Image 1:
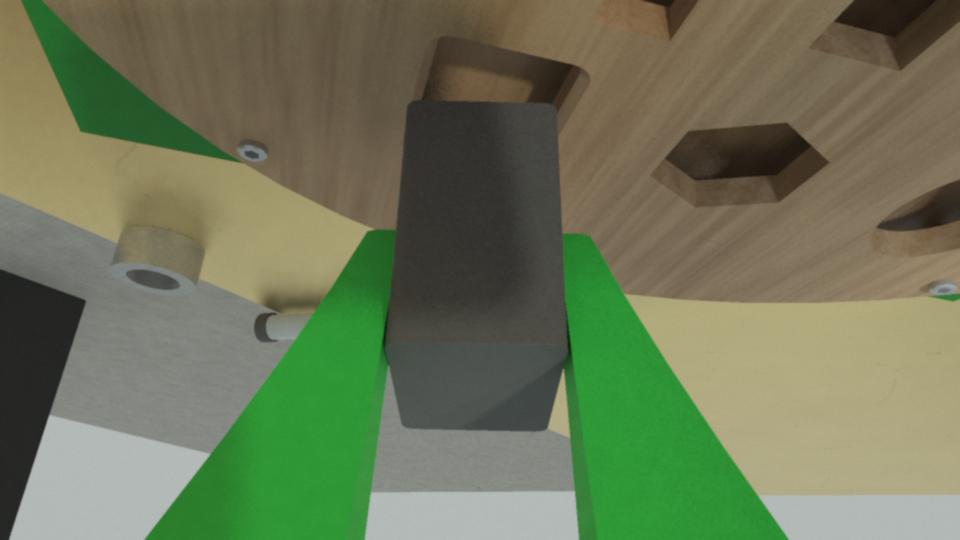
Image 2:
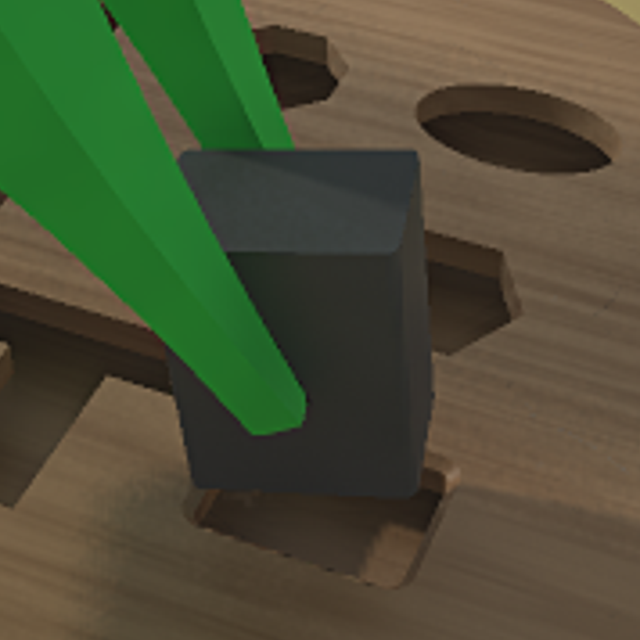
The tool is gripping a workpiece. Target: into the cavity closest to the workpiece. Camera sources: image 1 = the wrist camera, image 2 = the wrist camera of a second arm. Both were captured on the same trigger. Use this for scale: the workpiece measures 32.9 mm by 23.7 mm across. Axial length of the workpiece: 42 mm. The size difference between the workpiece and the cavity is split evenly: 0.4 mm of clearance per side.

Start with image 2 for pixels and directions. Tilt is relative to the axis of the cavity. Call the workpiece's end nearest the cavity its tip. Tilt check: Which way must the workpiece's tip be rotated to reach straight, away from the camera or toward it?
The tip must be rotated 5.2° away from the camera.

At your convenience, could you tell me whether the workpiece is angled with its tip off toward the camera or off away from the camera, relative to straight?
Toward

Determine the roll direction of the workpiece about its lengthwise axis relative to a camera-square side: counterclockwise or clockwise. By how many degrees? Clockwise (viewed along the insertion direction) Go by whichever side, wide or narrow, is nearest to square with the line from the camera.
14.5° clockwise

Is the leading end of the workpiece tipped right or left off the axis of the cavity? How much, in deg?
6.9° right

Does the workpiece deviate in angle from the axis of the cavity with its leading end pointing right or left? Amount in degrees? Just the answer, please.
6.9° right

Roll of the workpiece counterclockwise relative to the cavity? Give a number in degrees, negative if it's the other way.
12.8
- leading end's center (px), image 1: (480,168)
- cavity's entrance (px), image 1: (488,115)
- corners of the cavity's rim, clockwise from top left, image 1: (438,40), (584,74), (526,173), (408,149)
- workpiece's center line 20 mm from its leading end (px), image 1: (478,265)
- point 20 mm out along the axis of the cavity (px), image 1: (477,212)
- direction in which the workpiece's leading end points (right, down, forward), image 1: [0.02, -0.85, 0.52]
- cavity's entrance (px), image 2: (322,490)
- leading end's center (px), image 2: (315,437)
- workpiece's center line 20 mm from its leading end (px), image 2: (300,330)
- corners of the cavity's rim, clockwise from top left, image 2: (253,405), (453,468), (398,584), (187,514)
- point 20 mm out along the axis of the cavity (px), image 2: (325,399)
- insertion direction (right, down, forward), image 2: [0.00, 0.67, 0.74]
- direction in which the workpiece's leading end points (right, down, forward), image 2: [0.12, 0.73, 0.67]
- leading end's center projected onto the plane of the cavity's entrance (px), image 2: (313,490)
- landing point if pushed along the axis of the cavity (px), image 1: (486,110)

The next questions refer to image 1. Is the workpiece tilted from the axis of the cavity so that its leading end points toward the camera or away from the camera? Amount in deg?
7.8° away

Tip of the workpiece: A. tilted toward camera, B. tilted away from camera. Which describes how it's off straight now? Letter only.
B
